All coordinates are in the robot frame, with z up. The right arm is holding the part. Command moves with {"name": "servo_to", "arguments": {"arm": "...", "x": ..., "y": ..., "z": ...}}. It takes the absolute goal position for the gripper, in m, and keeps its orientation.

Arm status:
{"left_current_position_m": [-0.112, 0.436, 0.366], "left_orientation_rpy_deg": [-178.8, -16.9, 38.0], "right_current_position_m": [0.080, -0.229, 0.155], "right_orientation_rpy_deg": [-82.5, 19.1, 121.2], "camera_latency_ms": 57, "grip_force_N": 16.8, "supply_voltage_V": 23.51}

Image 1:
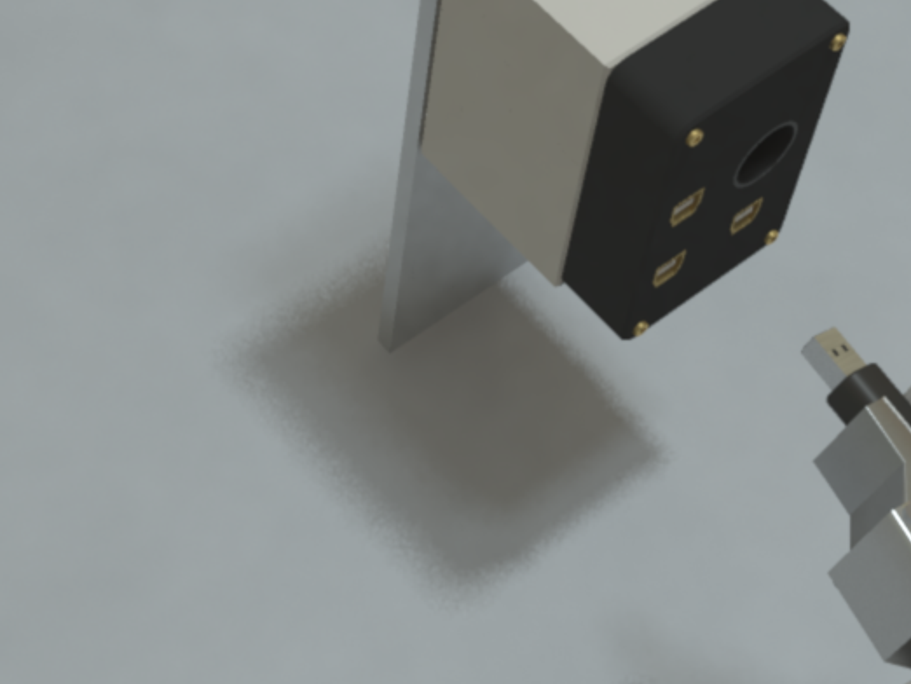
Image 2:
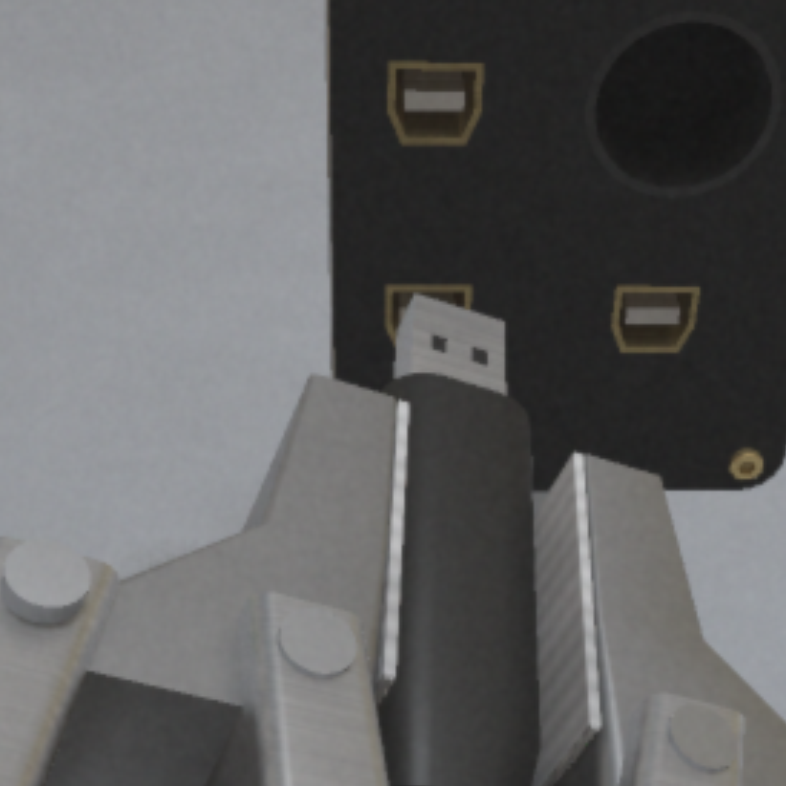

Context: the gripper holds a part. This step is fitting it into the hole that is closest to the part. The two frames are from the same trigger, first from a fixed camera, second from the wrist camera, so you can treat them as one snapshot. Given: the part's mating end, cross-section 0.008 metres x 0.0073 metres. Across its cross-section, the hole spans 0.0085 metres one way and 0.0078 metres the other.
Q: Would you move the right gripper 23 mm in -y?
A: {"name": "servo_to", "arguments": {"arm": "right", "x": 0.080, "y": -0.252, "z": 0.155}}
